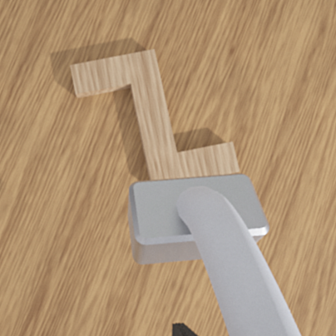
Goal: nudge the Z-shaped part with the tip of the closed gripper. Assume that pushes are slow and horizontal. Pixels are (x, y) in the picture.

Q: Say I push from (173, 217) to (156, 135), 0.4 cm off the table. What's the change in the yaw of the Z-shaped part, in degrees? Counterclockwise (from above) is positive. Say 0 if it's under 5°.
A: 0
